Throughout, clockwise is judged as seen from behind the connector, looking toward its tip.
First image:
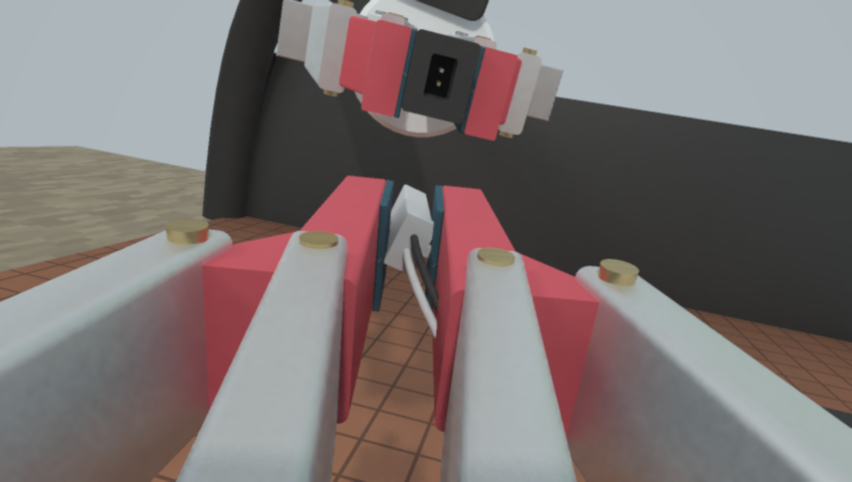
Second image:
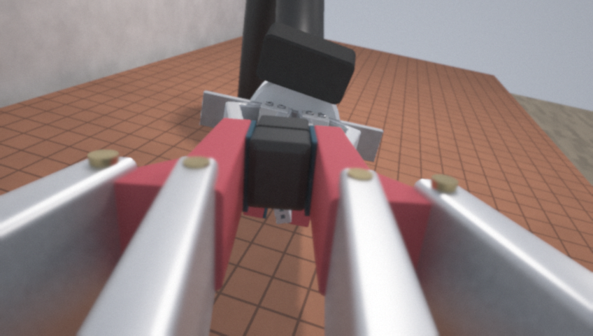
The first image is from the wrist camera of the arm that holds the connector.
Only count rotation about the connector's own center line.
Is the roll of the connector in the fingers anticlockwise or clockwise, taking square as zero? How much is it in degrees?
20.7° clockwise
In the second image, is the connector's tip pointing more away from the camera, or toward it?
Toward
